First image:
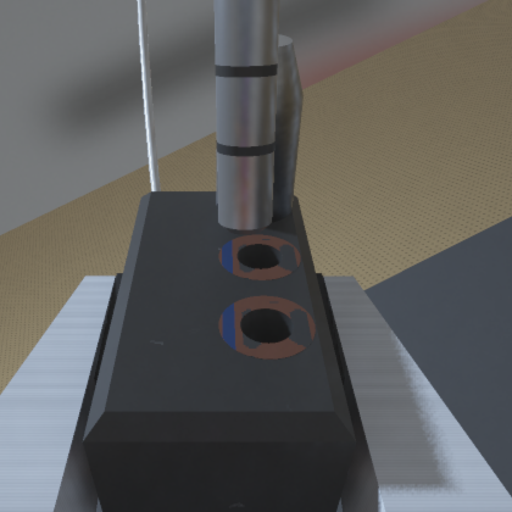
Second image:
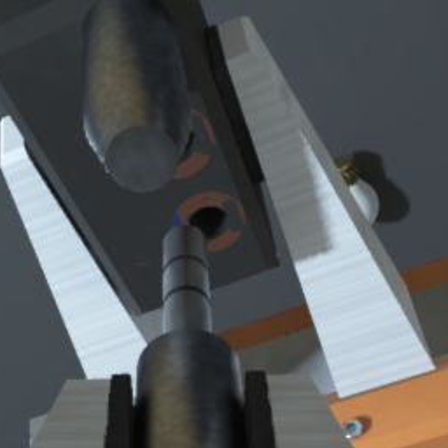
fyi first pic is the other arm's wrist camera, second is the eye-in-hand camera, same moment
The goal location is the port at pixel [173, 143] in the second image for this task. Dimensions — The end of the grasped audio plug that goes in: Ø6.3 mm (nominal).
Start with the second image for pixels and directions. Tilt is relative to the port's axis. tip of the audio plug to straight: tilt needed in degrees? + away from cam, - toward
-10°
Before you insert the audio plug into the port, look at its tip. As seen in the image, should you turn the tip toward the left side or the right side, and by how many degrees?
The left side, 4 degrees
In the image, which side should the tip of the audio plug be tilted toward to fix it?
Left
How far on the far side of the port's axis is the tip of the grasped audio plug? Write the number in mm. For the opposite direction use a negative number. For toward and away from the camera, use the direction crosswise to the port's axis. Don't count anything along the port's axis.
+9.4
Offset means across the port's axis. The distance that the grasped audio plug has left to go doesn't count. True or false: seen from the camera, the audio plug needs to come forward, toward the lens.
True
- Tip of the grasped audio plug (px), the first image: (244, 228)
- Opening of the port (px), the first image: (259, 256)
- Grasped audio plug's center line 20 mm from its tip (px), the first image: (246, 35)
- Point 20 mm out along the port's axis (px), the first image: (268, 114)
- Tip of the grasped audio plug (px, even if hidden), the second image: (184, 241)
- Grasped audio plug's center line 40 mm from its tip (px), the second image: (189, 428)
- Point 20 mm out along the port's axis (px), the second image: (187, 234)
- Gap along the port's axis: 9.9 mm
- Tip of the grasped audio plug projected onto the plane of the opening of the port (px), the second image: (178, 198)
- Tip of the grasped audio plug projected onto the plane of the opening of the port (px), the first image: (242, 294)
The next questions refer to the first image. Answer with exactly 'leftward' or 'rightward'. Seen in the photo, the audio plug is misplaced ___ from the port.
leftward
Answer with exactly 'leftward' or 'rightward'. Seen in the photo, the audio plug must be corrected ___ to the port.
rightward
